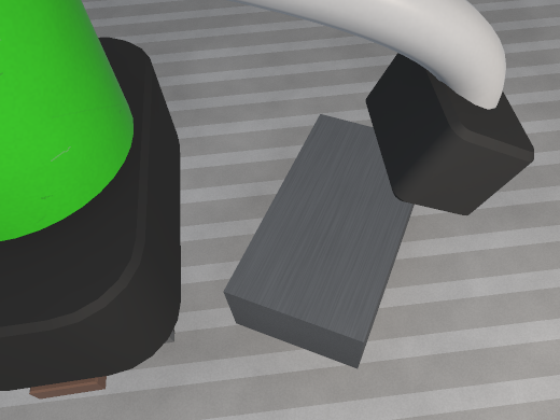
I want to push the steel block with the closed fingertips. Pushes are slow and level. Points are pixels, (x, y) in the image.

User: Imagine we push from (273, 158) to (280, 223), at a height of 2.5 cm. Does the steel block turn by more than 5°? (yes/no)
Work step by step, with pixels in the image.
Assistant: In the image, it goes mostly down.
The center of mass is at (337, 230). Projected to the push's height, it's at (337, 220).
The push's line passes left of the center of mass.
Pushing down, left of the center of mass, turns it counterclockwise.
Answer: yes
